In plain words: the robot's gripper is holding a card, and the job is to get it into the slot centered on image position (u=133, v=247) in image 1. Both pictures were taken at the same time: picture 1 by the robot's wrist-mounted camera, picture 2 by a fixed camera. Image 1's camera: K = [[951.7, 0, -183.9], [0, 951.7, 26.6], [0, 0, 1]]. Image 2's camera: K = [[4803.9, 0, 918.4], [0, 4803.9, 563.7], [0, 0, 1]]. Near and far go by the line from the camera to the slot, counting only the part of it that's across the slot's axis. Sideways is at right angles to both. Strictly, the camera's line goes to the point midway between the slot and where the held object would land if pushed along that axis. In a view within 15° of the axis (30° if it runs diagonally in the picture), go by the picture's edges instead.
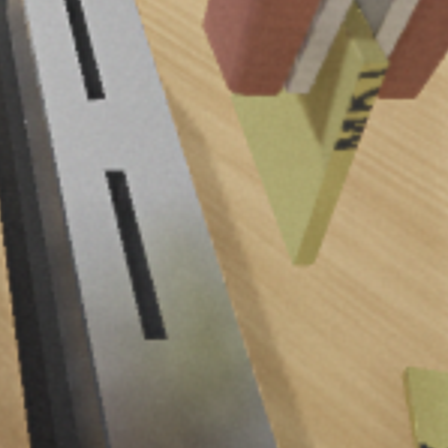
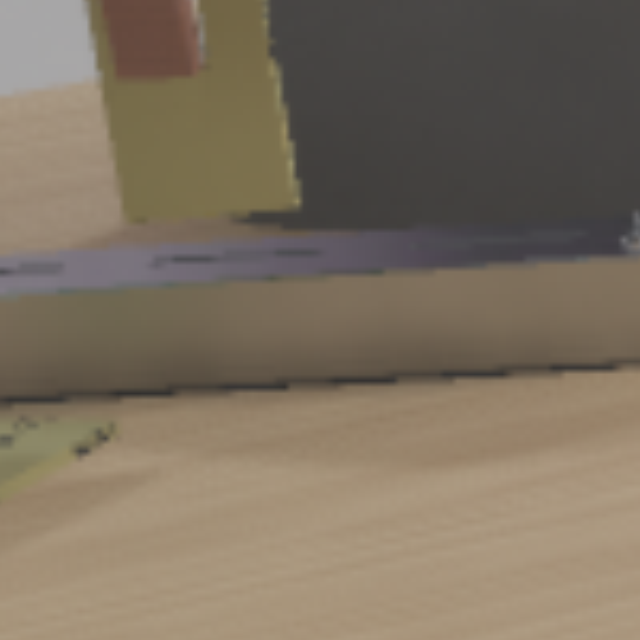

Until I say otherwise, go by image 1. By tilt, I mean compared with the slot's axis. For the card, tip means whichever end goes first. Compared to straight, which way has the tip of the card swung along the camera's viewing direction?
Away from the camera

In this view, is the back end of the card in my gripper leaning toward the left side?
Yes

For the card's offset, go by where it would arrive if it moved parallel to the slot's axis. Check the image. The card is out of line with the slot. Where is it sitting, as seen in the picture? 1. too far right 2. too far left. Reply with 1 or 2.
1

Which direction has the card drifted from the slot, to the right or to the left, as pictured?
It has drifted to the right.

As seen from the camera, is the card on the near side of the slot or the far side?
far

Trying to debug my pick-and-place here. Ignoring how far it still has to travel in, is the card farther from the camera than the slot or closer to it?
Farther

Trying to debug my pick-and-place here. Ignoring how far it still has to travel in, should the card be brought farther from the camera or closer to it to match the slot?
Closer
